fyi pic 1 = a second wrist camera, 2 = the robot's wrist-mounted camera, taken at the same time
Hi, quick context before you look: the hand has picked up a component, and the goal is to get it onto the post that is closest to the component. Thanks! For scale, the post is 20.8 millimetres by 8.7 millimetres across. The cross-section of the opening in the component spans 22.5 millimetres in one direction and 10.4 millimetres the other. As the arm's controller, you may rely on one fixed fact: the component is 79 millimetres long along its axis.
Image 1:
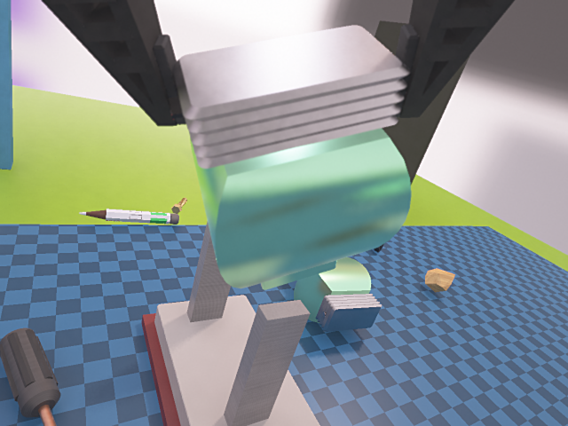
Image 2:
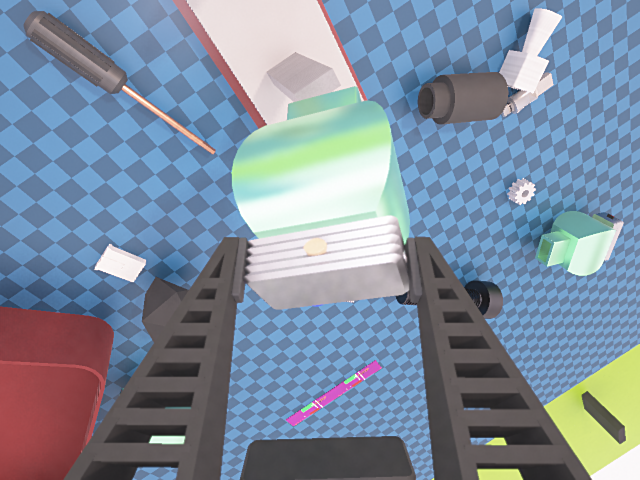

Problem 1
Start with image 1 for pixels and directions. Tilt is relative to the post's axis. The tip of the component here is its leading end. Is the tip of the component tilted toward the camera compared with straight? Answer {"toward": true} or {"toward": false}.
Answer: {"toward": false}
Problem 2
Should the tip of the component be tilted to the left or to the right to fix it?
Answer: The tip should be tilted to the left.
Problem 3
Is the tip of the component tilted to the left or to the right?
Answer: The tip is tilted to the right.
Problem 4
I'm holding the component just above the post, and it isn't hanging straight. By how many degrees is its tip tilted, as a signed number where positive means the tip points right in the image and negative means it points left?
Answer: 11°
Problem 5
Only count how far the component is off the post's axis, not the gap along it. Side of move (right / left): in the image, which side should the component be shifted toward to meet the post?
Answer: Right
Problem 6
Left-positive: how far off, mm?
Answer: 3 mm
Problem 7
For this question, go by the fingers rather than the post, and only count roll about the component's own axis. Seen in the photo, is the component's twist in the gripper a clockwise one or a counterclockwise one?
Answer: It's a counterclockwise twist.
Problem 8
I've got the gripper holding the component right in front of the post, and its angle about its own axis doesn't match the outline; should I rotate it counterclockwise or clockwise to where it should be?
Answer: Rotate it 8° counterclockwise.
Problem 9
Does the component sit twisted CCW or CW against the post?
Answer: It sits twisted 8° CW.
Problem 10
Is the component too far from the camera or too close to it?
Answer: Too close to the camera, by 4 mm.
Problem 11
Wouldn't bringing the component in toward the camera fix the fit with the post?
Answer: No
